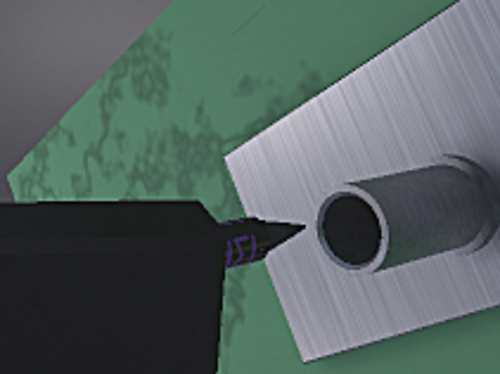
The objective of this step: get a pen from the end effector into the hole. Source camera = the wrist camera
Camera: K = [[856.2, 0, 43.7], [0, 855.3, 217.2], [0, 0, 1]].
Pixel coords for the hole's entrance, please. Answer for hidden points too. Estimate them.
[348, 230]

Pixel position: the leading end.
[304, 226]

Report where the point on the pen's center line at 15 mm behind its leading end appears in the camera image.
[256, 237]

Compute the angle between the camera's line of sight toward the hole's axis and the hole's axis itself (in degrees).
41.0

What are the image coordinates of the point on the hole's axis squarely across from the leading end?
[327, 236]

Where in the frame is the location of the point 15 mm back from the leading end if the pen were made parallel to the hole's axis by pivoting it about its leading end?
[256, 238]

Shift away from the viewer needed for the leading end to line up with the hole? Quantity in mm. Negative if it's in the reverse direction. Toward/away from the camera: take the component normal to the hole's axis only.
-6

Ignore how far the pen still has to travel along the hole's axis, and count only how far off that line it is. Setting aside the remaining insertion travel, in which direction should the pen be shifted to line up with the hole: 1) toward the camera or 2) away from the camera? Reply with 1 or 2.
1

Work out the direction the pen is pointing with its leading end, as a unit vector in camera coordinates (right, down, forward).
[0.85, -0.16, 0.50]
